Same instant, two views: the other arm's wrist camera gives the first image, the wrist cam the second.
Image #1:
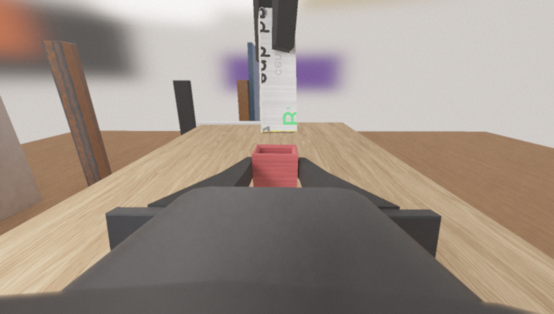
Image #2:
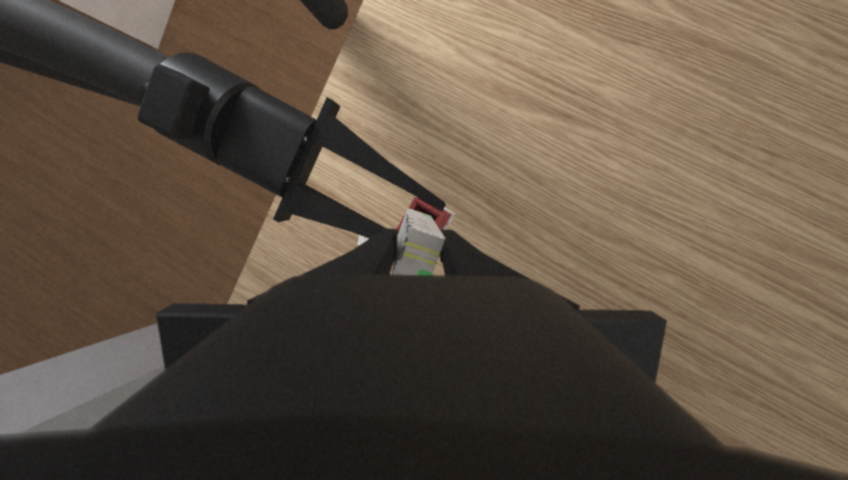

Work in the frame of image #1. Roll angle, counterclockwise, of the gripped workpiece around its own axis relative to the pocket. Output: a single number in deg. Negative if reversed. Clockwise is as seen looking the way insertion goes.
10.6

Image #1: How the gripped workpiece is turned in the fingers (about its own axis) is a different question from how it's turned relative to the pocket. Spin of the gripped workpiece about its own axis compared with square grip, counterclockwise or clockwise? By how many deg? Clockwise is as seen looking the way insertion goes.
18.7° clockwise

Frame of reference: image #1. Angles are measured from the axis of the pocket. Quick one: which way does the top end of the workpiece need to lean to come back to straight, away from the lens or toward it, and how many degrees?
Toward the lens, 16.4°

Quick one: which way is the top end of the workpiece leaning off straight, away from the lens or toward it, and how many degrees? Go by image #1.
Away from the lens, 16.4°

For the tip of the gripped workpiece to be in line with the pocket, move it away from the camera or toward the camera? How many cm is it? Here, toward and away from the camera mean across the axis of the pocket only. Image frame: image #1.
0.05 cm toward
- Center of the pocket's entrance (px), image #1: [275, 148]
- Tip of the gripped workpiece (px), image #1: [278, 132]
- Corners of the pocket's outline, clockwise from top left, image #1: [260, 145], [292, 145], [292, 152], [257, 152]
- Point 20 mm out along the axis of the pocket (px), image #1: [275, 123]
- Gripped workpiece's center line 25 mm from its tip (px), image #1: [277, 99]
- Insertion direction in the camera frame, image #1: [0.00, 0.94, 0.33]
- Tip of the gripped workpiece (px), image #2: [413, 228]
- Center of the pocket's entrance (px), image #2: [417, 225]
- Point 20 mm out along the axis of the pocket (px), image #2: [411, 226]
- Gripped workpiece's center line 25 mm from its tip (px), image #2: [414, 234]
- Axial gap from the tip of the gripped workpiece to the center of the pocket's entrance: 1.31 cm
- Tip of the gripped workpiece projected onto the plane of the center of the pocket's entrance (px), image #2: [417, 227]
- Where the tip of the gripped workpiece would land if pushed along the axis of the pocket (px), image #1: [278, 148]
